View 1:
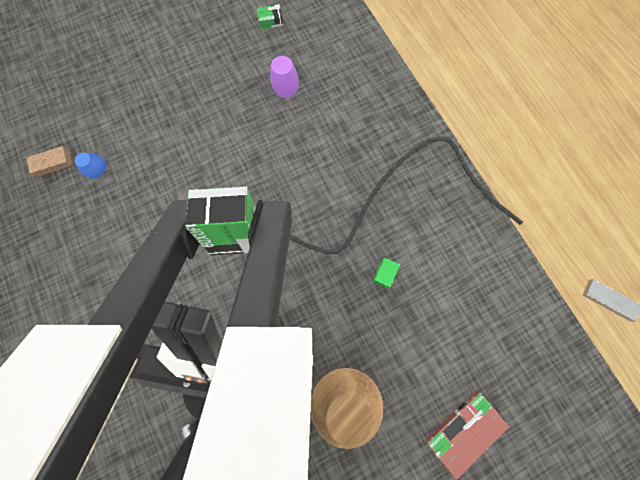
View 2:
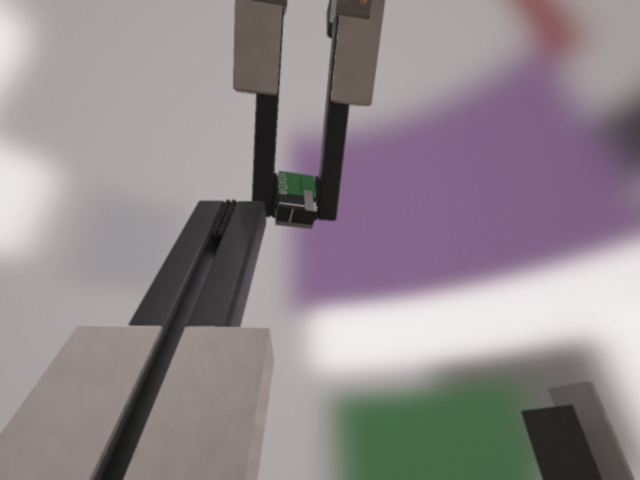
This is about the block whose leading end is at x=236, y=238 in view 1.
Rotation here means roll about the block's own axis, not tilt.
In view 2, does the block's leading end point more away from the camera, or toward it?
toward

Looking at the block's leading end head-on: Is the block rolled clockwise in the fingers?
yes

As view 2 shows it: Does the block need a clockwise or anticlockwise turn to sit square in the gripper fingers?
anticlockwise
